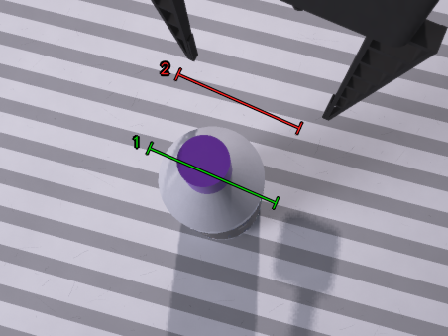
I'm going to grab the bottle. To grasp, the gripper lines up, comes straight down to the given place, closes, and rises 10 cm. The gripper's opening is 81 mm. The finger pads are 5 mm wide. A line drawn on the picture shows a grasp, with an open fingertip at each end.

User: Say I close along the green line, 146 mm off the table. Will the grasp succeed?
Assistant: Yes.
